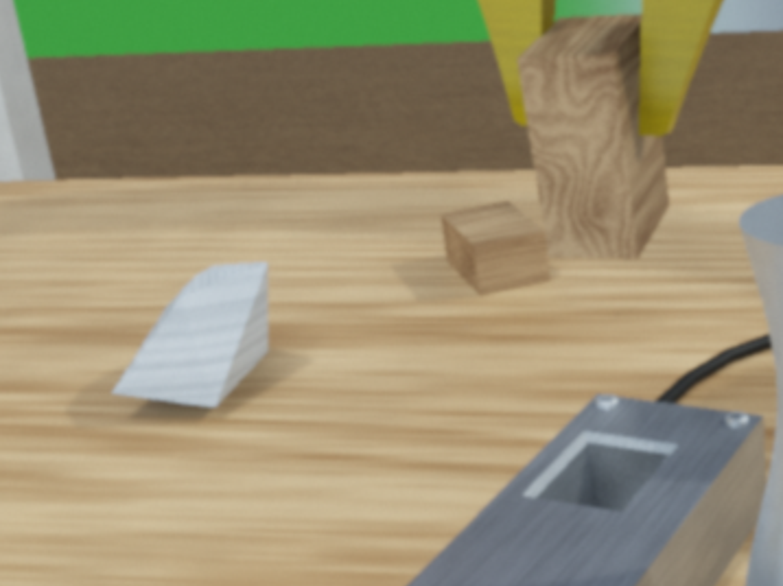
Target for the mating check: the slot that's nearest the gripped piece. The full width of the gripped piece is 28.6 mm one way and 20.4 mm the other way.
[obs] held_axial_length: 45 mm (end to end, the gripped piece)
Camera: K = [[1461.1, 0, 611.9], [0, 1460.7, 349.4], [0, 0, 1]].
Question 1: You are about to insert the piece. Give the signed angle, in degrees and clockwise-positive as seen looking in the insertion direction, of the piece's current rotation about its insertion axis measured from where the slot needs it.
-8°
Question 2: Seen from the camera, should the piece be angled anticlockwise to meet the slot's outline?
No
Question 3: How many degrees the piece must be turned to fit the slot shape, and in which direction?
8° clockwise
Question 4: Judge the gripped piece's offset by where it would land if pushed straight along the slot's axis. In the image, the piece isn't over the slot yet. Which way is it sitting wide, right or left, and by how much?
Right, 6.6 mm
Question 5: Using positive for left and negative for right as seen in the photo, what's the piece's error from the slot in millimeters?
-6.6 mm
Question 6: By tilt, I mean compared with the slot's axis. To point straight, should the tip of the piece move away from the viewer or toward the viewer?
toward
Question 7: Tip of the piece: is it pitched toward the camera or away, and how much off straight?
Away, 4°
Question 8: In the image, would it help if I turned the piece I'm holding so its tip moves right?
No
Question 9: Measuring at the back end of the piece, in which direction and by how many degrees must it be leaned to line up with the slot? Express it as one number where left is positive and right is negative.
-3°
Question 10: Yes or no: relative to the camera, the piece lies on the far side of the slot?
No
